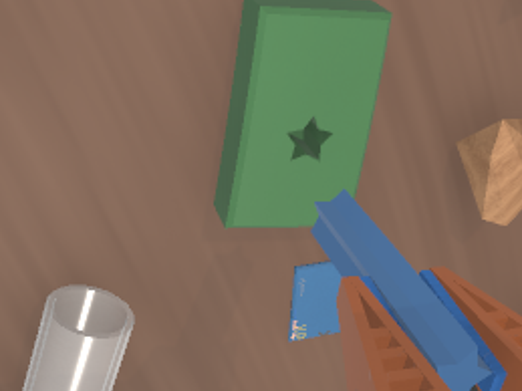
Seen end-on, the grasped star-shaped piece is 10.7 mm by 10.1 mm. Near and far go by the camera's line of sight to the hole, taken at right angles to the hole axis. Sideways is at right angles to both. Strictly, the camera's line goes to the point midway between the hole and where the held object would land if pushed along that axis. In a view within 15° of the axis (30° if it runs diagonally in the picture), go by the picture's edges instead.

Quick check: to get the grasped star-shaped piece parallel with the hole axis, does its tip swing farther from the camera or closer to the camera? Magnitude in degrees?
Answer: Closer, 3 degrees
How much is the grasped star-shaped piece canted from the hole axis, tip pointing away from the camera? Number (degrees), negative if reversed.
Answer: 3
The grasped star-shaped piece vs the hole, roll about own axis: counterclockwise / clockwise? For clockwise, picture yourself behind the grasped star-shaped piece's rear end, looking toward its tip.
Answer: Clockwise
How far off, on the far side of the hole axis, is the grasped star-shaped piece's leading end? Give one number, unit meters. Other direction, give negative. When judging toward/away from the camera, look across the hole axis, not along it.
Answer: 0.0009
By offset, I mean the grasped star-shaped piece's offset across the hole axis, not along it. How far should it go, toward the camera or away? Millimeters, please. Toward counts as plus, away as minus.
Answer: +0.9 mm
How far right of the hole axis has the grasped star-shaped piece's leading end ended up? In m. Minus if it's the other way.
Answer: -0.0053
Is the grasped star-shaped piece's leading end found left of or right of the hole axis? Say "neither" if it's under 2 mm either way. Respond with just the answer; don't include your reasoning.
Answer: Left
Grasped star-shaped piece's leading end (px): [333, 214]
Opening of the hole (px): [309, 141]
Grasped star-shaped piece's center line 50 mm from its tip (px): [445, 360]
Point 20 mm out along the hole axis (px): [342, 181]
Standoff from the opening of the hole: 0.0253 m
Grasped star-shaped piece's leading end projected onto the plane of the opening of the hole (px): [292, 159]
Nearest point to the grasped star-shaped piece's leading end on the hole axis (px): [352, 194]
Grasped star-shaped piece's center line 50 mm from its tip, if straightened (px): [448, 375]
